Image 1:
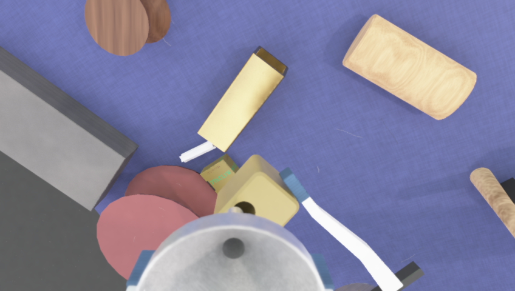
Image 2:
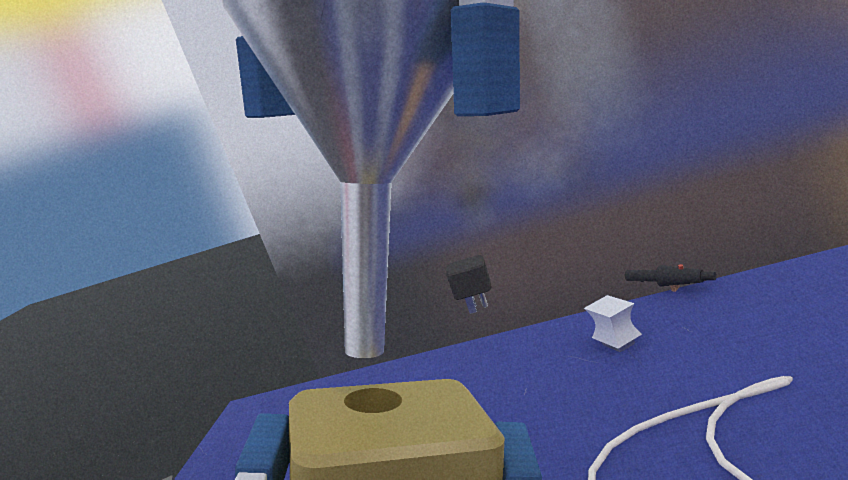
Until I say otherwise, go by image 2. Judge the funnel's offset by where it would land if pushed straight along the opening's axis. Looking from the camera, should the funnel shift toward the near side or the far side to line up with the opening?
Near side
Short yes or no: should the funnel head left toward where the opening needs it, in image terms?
No
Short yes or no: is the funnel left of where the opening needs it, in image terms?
Yes
